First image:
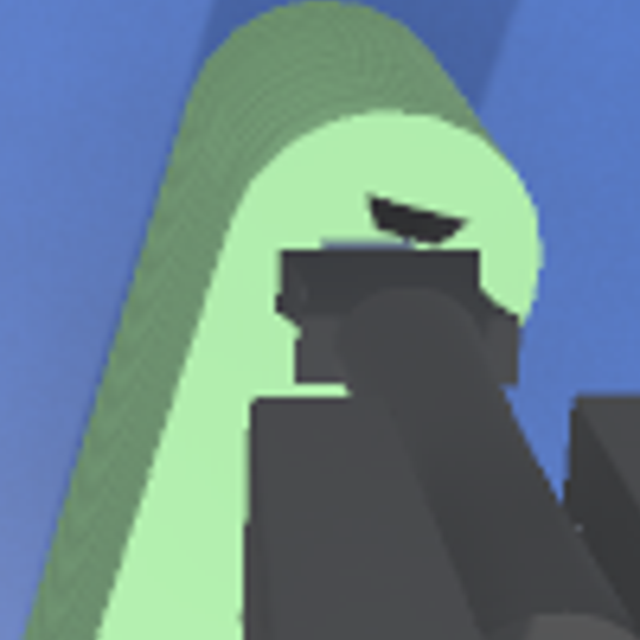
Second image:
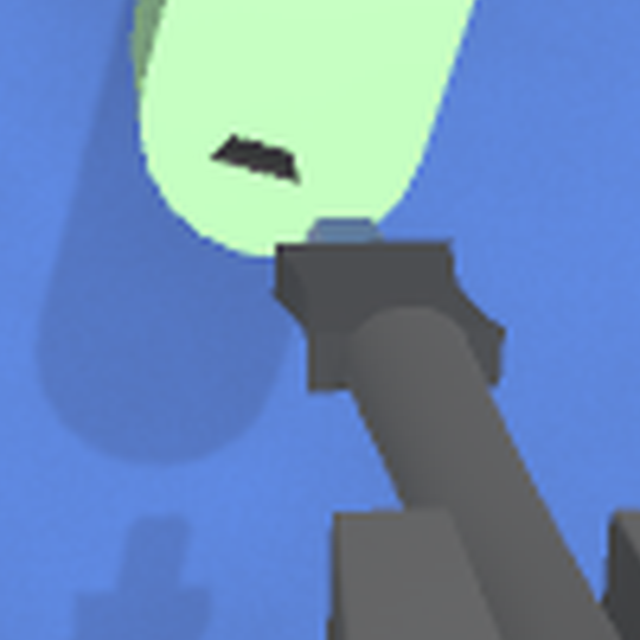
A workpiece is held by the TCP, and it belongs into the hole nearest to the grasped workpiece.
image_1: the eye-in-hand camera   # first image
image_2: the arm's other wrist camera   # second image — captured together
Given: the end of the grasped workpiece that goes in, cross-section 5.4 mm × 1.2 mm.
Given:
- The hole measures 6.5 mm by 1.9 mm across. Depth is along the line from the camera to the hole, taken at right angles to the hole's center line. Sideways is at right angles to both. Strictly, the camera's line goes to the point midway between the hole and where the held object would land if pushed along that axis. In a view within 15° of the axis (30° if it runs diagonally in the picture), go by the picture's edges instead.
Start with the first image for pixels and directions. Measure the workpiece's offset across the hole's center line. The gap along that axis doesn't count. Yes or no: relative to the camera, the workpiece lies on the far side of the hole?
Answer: No
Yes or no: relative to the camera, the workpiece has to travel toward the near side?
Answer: No
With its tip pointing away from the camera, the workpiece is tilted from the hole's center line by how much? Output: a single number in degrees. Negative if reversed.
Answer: +6
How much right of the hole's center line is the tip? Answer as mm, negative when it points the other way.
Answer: -3
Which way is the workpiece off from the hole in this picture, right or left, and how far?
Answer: Left, 3 mm
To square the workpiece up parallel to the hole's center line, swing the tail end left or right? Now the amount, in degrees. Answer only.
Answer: 0°
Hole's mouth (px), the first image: [412, 223]
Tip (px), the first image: [364, 249]
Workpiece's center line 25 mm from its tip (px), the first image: [413, 364]
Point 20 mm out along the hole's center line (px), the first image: [471, 331]
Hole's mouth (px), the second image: [258, 157]
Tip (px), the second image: [343, 226]
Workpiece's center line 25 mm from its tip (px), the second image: [413, 378]
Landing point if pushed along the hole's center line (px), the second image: [325, 185]
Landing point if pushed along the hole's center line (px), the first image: [338, 192]
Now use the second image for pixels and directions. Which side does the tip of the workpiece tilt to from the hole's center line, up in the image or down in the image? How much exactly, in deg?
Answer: 5° up
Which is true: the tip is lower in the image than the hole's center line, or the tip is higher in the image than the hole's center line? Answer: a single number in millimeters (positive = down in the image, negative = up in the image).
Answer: +2
